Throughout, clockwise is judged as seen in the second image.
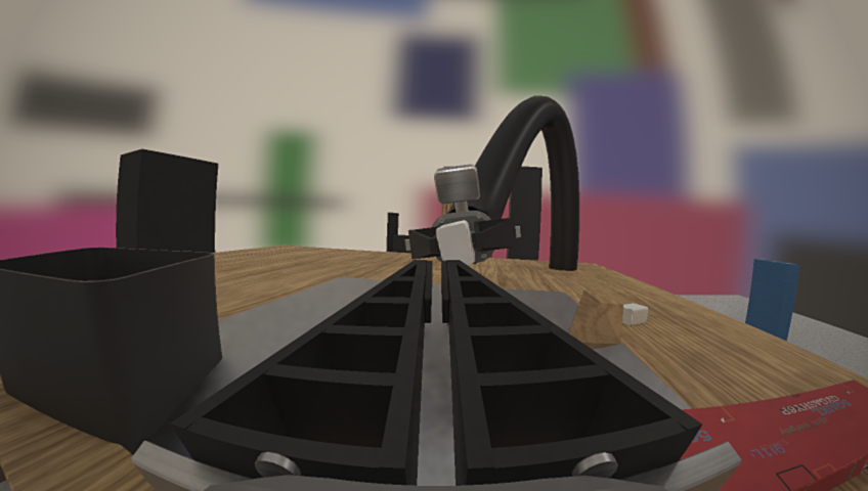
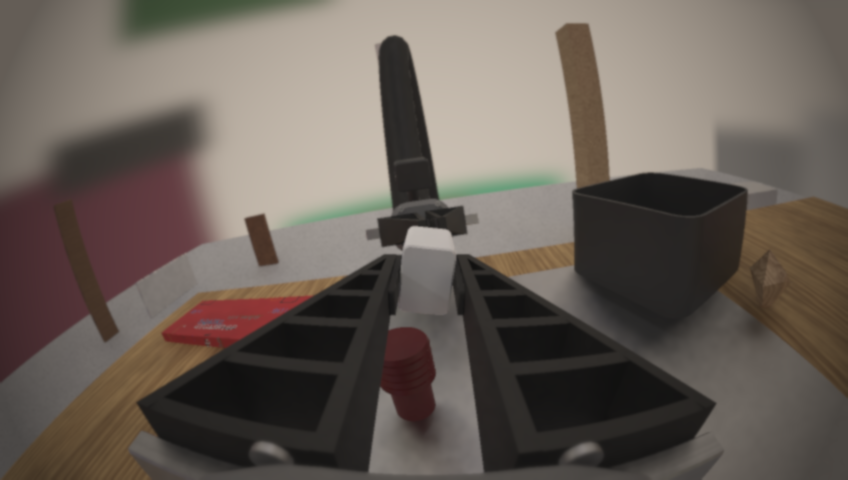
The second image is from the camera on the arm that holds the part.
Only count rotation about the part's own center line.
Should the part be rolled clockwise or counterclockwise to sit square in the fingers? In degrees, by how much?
6° counterclockwise

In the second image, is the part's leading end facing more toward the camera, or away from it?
Away
